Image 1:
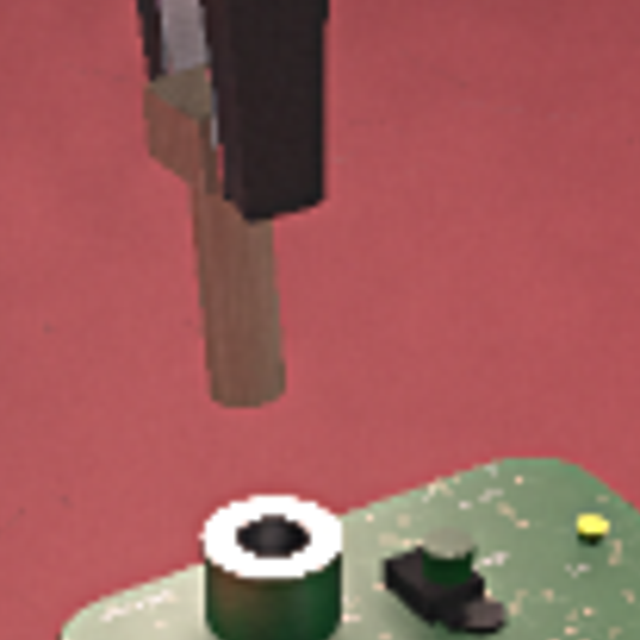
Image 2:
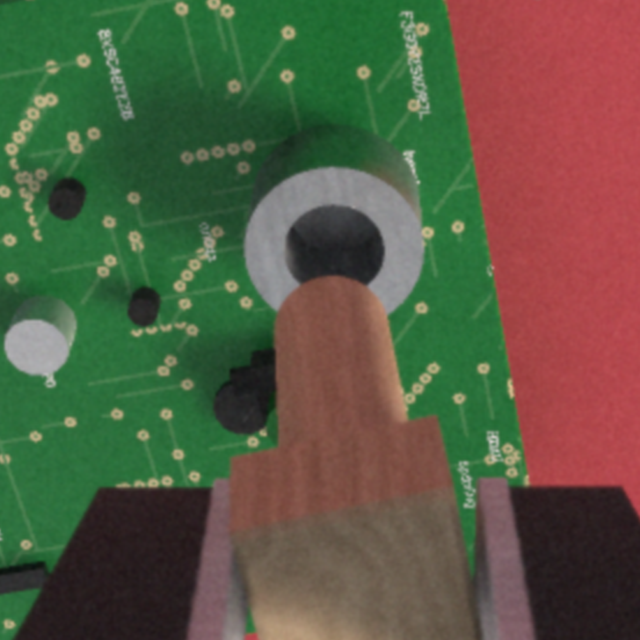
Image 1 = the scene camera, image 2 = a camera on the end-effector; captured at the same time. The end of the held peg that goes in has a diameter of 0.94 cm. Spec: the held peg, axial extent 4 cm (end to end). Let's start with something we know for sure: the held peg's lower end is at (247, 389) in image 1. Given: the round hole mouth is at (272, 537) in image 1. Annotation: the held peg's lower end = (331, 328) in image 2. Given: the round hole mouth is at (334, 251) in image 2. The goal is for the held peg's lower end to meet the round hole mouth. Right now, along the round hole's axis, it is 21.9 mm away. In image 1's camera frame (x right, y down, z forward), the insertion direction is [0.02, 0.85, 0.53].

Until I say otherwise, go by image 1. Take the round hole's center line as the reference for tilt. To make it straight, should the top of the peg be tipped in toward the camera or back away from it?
It should be tipped 2.3 degrees in toward the camera.

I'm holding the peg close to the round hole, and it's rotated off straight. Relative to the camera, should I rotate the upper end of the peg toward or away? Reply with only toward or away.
toward

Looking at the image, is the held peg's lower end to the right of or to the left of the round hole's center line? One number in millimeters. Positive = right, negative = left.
-3

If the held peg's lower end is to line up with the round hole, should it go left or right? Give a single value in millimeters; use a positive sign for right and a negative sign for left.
+3

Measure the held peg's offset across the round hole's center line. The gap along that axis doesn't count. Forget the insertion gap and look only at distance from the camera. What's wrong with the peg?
Too close to the camera.

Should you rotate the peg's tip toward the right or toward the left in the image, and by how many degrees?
Toward the left, 4.2°

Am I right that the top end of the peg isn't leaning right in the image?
Yes
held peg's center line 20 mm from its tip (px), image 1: (233, 240)
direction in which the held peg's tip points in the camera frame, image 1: [0.09, 0.86, 0.50]
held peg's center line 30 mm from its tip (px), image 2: (353, 519)
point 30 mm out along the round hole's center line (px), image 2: (328, 410)
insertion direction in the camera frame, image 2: [-0.01, -0.47, 0.88]
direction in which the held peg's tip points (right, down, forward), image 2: [-0.07, -0.42, 0.90]
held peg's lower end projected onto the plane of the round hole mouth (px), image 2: (335, 221)
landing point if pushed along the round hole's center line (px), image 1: (249, 541)

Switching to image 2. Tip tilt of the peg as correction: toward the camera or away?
As correction, the tip should be tilted 3.3° toward the camera.

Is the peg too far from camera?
No

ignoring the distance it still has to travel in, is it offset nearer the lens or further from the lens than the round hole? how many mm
nearer the lens, 3 mm
